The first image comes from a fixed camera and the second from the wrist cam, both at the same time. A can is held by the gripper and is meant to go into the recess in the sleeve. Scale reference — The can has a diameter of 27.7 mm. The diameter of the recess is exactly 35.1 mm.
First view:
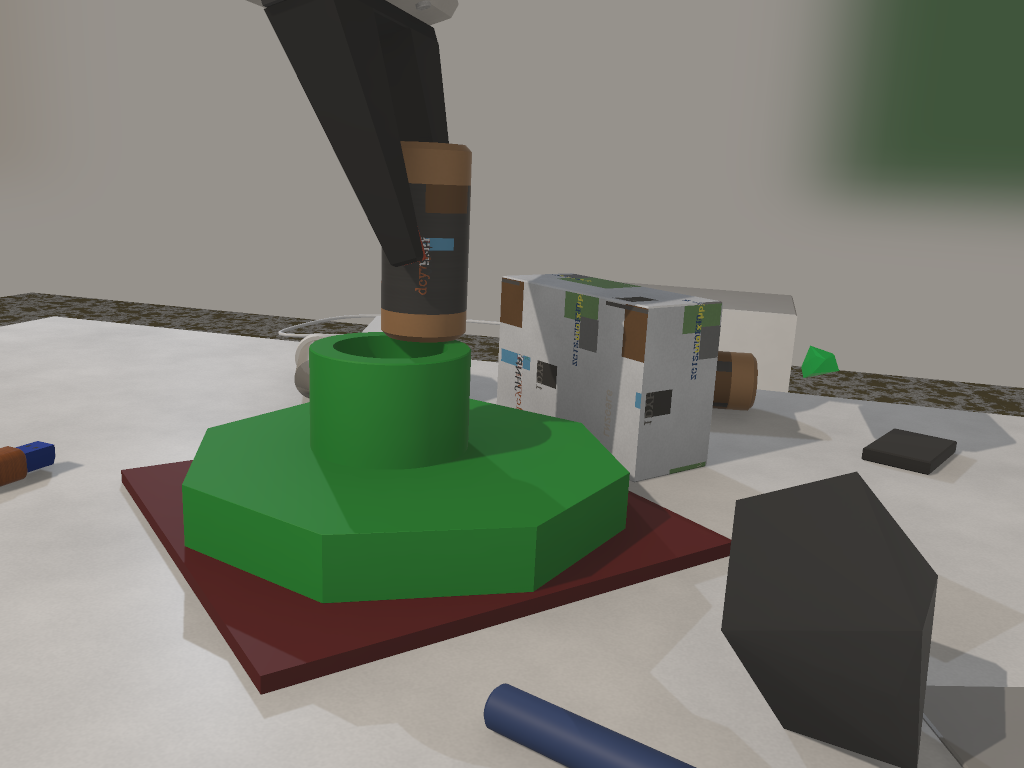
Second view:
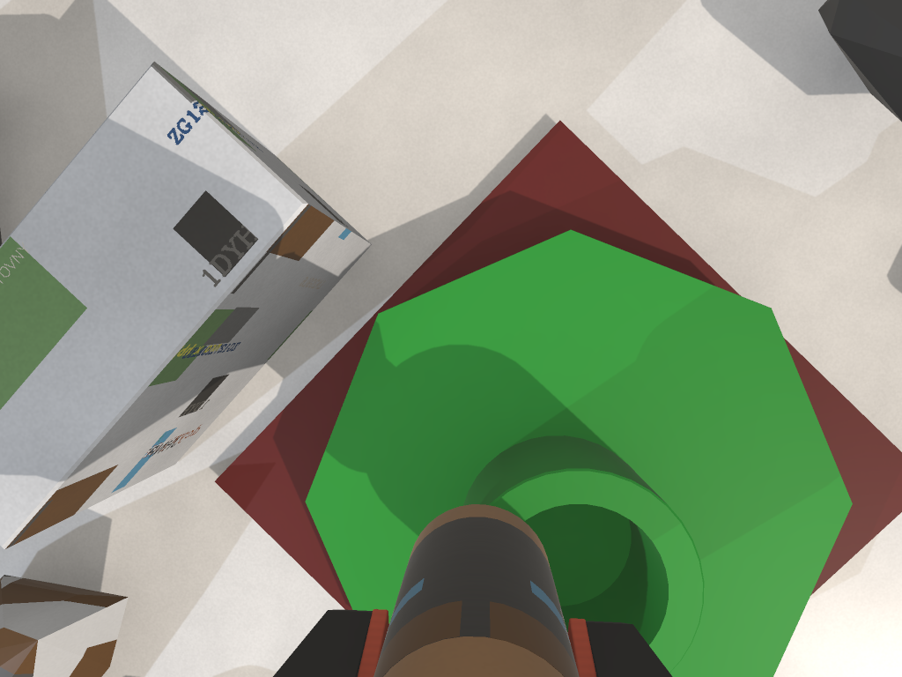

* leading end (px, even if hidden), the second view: (478, 569)
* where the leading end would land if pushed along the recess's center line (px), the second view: (478, 568)
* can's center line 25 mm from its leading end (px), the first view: (425, 258)
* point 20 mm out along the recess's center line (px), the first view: (392, 281)
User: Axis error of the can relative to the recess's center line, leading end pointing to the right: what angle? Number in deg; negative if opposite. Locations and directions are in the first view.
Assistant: -0.2
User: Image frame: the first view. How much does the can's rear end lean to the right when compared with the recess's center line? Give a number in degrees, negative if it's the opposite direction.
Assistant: 0.2
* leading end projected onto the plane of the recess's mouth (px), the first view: (423, 336)
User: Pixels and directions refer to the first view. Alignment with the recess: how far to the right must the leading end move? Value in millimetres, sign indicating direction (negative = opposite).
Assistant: -10.0
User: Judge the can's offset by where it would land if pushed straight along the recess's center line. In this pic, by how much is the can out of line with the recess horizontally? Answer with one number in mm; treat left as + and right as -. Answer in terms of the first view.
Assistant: -10.0 mm
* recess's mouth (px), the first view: (391, 346)
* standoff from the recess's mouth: 0.3 mm
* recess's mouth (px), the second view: (578, 590)
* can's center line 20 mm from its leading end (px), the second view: (477, 622)
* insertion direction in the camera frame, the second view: [0.06, -0.05, 1.00]
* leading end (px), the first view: (423, 335)
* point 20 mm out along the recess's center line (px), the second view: (599, 649)
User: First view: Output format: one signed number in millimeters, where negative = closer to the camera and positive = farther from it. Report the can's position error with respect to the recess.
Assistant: 17.6
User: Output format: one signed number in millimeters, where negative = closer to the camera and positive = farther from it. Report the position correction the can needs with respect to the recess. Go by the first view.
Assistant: -17.6
